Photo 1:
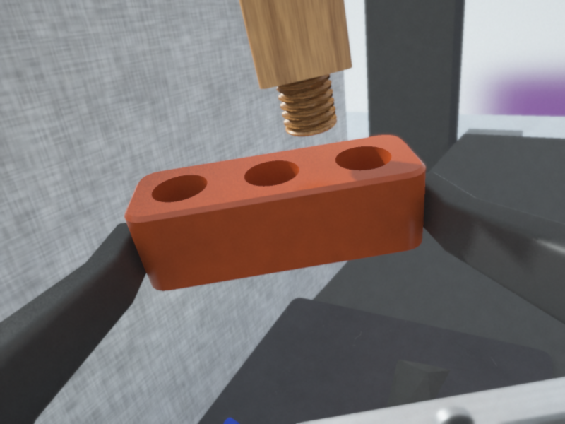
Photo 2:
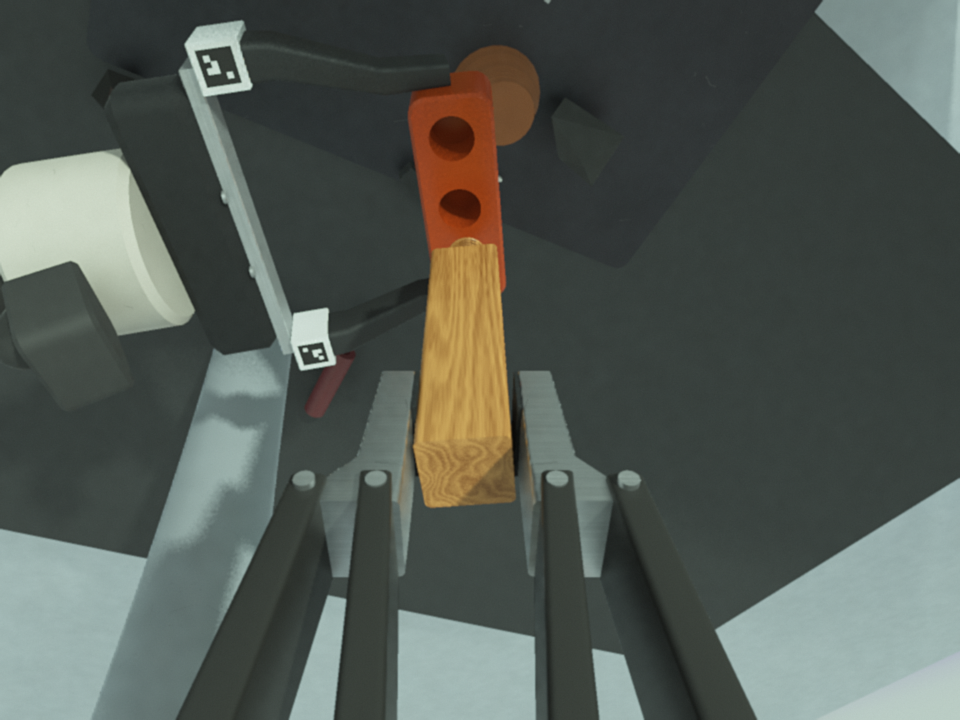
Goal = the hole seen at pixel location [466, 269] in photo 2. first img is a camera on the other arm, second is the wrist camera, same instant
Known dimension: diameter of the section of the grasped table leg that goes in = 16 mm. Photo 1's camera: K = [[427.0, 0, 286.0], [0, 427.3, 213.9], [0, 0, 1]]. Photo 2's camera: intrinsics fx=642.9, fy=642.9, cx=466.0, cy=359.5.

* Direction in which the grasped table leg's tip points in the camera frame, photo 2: [0.00, -0.59, 0.81]
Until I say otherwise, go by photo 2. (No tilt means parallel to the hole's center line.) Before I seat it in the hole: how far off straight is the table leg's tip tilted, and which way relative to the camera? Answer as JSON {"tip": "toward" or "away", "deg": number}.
{"tip": "away", "deg": 4}
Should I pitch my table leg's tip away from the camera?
No.
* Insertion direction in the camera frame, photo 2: [0.00, -0.65, 0.76]
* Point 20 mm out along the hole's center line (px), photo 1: (360, 93)
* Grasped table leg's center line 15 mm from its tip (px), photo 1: (302, 75)
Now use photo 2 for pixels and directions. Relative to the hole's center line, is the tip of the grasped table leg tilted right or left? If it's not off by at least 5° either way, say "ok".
ok
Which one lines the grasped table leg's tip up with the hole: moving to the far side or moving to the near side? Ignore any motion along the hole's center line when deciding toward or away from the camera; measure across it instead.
Far side
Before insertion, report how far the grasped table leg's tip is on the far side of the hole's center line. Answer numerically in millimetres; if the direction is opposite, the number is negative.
-15
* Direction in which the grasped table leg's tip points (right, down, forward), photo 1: [0.20, 0.83, 0.52]
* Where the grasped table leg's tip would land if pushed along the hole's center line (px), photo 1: (315, 163)
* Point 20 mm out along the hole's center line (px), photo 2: (466, 296)
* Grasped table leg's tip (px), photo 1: (311, 126)
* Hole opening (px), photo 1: (363, 157)
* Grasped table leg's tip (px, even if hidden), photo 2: (467, 254)
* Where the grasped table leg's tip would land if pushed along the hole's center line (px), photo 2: (467, 239)
